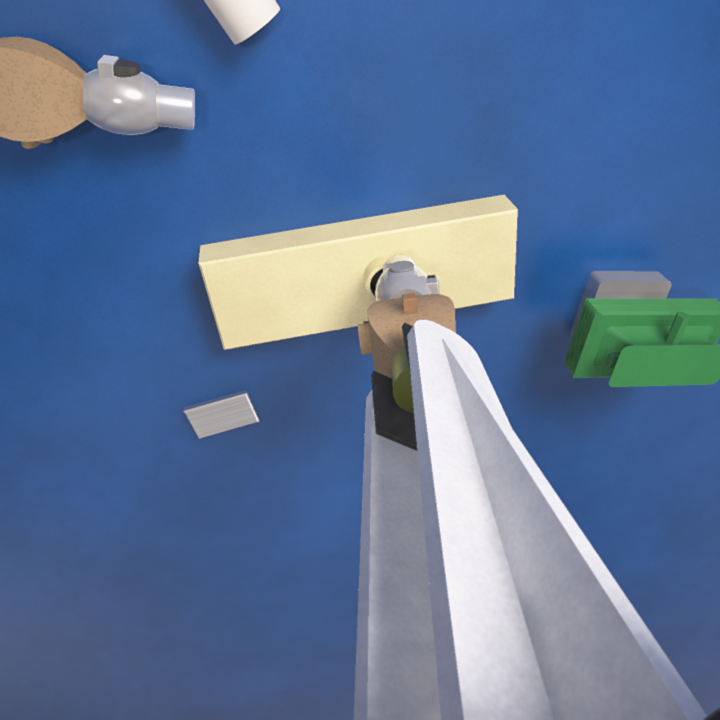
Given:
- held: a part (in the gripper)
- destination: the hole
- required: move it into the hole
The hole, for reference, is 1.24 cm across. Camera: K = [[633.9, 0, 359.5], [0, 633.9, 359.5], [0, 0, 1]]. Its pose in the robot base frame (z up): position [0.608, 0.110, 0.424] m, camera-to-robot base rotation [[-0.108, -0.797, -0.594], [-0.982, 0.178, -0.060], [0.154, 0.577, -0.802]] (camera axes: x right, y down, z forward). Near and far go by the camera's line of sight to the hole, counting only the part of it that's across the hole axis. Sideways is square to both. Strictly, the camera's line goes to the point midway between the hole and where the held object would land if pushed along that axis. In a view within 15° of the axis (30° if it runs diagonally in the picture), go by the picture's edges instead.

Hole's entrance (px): (388, 283)
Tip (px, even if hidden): (399, 269)
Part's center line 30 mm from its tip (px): (407, 310)
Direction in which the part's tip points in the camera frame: [-0.03, -0.51, 0.86]
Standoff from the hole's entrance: 1 mm
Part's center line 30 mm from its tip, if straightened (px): (420, 317)
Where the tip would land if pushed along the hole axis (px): (398, 268)
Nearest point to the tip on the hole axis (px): (389, 285)
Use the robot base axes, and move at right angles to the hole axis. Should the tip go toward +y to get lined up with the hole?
Yes
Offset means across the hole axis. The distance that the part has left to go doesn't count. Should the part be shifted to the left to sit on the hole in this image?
Yes
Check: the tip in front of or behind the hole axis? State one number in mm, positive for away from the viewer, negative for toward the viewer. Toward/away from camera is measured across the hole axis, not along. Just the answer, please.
-4
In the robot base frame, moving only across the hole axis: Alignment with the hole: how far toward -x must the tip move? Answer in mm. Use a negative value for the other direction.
+5
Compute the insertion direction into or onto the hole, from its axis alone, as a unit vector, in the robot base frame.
[0.00, 0.00, -1.00]
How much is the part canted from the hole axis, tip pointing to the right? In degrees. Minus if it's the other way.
+4.9
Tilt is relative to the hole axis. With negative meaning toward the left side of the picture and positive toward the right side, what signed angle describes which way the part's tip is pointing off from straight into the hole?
+4.9°
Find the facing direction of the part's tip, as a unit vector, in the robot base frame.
[-0.10, -0.12, -0.99]
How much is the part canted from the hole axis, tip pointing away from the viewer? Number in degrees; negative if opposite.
+7.1
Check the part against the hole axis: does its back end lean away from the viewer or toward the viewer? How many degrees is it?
Toward, 7.1°
